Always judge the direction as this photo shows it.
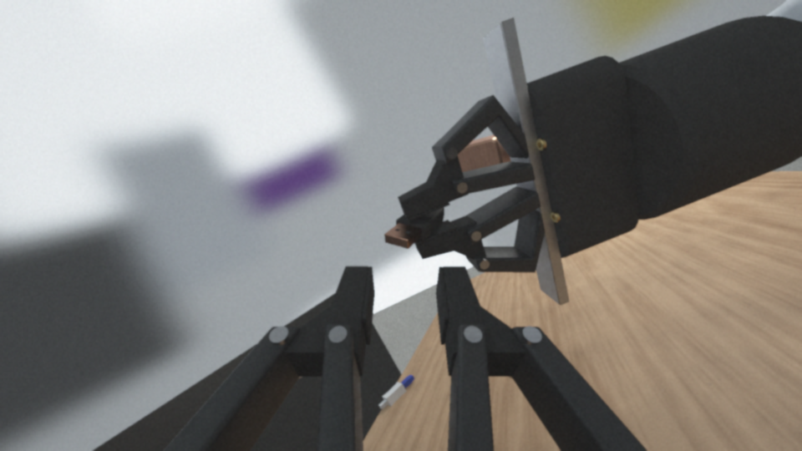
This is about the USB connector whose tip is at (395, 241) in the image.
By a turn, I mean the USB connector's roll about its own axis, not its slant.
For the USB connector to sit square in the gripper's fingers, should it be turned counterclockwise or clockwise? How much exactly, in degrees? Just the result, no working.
19.0 deg counterclockwise

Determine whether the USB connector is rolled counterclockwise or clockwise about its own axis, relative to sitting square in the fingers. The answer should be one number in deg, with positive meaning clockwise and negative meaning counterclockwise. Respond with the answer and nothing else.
+19.0
